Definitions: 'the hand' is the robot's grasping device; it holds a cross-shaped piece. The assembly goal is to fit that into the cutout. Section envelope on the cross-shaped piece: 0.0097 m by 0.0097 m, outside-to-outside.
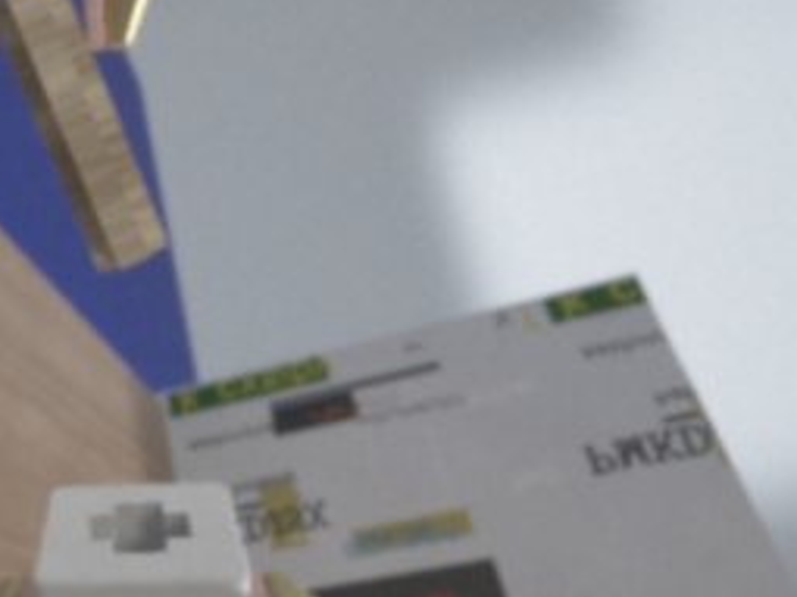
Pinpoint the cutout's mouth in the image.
[138, 526]
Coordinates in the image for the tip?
[132, 256]
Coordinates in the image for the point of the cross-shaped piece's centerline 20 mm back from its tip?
[74, 114]
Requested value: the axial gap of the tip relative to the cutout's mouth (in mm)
25.0
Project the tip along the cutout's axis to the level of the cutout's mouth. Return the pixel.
[138, 428]
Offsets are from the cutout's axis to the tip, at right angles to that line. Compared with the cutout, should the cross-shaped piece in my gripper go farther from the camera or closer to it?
It should go closer to the camera.
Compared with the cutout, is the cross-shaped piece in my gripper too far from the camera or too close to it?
It's too far from the camera.
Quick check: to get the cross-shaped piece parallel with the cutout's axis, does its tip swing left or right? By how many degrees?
20° left
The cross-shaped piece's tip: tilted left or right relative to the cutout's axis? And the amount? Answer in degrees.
20° right
